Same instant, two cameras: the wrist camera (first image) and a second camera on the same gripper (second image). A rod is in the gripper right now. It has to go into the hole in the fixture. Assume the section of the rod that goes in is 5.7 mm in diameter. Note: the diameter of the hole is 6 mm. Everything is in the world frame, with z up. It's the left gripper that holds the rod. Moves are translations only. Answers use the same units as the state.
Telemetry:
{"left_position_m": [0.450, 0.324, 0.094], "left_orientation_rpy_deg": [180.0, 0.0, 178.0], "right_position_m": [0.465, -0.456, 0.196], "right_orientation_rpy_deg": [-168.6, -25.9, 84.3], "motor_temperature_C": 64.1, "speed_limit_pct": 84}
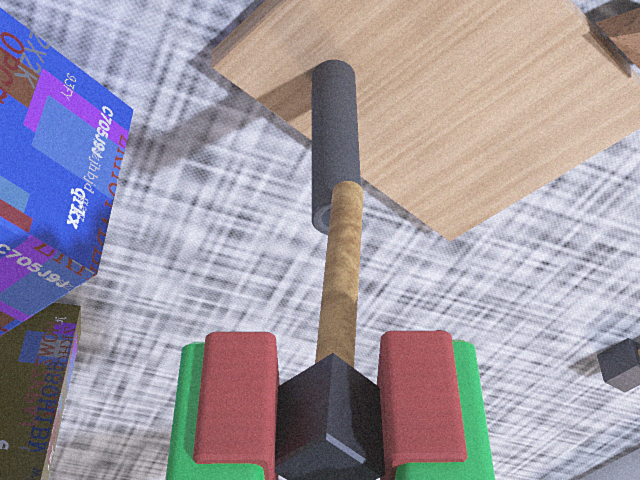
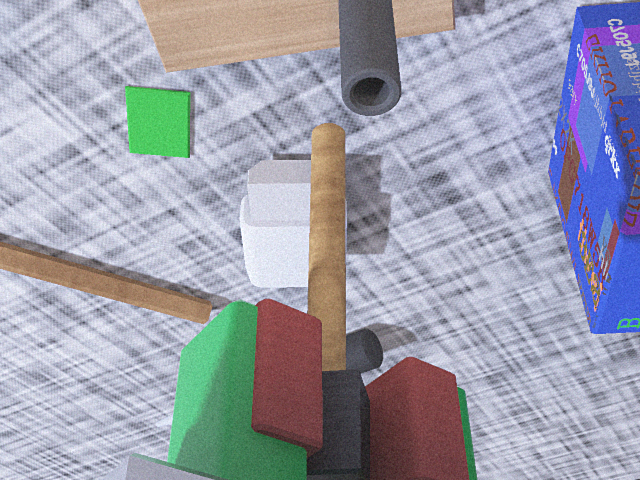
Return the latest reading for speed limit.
84%
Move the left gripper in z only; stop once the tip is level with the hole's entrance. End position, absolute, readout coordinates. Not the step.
[0.450, 0.324, 0.093]
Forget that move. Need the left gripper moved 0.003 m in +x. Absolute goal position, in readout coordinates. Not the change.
[0.453, 0.324, 0.094]
